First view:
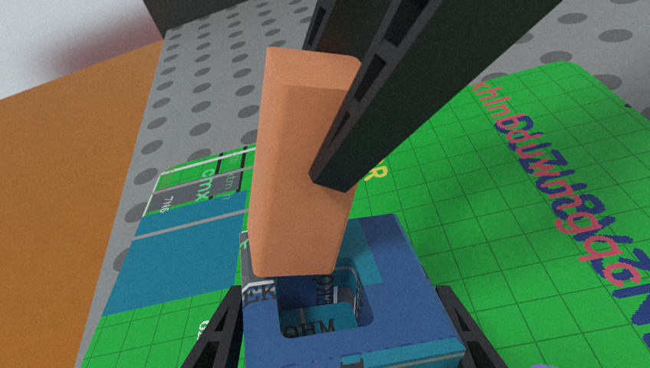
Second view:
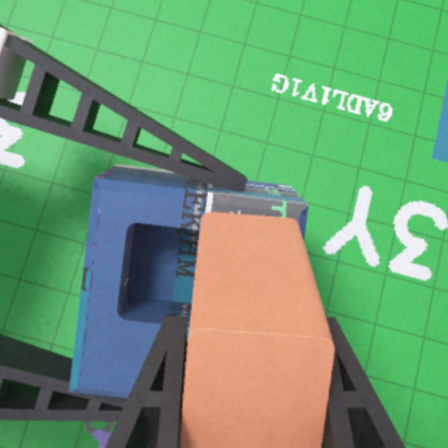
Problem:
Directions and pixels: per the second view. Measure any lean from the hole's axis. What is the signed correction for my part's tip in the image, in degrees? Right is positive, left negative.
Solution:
-2°
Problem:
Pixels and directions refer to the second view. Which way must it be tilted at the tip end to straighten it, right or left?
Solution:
left
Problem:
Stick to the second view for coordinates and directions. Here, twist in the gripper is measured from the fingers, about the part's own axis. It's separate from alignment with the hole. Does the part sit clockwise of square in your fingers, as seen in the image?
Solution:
Yes
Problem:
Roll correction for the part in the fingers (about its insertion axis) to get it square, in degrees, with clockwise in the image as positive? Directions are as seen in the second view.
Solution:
-5°
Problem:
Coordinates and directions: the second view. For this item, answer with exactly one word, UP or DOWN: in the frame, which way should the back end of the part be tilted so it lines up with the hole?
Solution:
UP
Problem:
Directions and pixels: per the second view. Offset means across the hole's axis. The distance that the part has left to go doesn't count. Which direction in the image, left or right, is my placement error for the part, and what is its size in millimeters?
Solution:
Right, 17.8 mm
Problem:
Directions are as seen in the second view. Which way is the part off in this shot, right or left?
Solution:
It's off to the right.
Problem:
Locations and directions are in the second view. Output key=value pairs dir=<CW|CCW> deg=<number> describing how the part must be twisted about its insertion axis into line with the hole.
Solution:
dir=CW deg=2
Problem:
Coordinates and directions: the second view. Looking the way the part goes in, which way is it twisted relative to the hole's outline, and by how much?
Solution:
Counterclockwise, 2°
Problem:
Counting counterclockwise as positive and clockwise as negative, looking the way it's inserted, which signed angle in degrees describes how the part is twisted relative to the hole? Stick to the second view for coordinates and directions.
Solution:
2°
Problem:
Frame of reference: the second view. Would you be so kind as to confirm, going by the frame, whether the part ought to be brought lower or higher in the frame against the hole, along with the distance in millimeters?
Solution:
Lower, 4.2 mm
